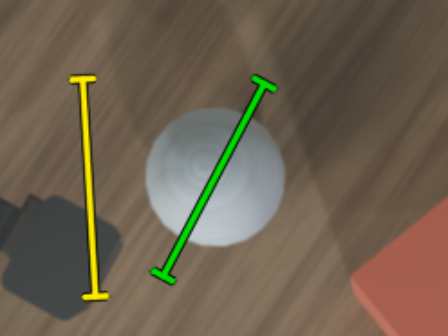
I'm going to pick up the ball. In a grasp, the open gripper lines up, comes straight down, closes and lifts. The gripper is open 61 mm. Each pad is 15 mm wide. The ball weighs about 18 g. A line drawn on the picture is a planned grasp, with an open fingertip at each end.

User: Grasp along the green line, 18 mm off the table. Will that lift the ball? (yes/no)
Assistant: yes
